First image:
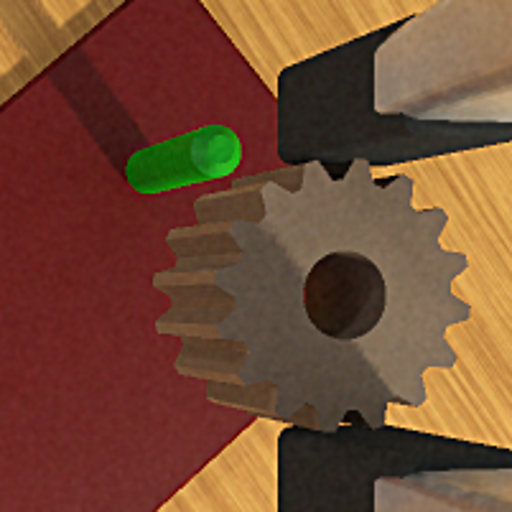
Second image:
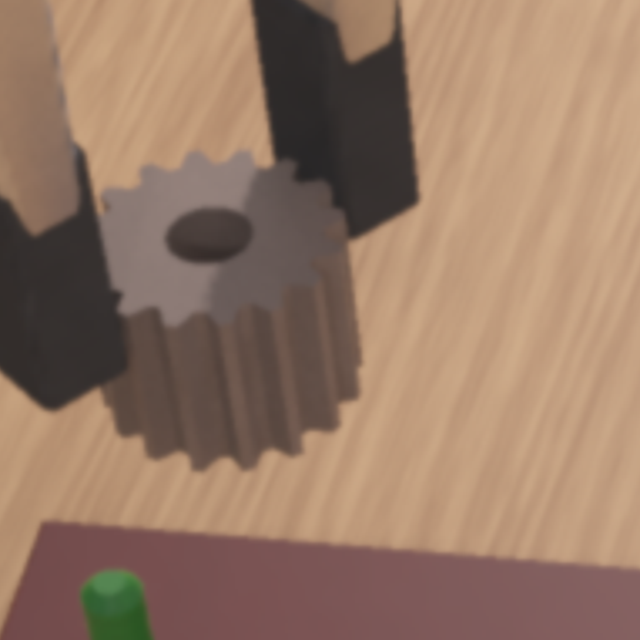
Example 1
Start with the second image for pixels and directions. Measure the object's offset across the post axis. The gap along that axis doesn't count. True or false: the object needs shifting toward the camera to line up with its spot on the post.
True

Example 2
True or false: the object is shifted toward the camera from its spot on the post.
False

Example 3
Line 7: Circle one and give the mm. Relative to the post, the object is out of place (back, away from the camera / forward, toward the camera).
Back, away from the camera, 7 mm

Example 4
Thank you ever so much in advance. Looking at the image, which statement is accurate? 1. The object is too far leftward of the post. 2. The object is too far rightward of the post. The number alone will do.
2
